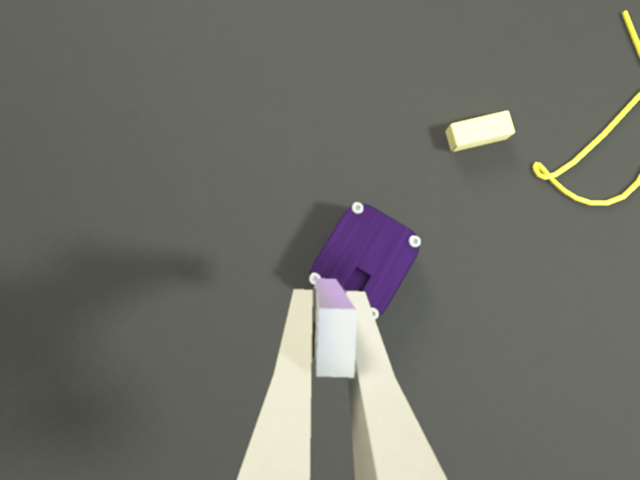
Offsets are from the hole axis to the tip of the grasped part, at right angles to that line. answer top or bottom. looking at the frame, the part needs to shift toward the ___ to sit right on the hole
top
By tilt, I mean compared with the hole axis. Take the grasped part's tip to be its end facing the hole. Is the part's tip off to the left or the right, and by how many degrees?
The left, 3°
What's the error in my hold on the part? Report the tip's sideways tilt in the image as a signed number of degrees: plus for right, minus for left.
-3°
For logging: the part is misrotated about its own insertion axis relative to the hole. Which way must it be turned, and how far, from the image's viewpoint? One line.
clockwise 29 degrees
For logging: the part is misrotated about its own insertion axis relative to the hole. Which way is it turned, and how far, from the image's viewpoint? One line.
counterclockwise 29 degrees
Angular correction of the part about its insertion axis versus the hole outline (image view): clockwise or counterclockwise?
clockwise
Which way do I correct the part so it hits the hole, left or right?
right
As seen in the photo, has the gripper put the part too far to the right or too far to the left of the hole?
It has put it too far to the left.
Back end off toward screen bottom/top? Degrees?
Toward screen bottom, 6°
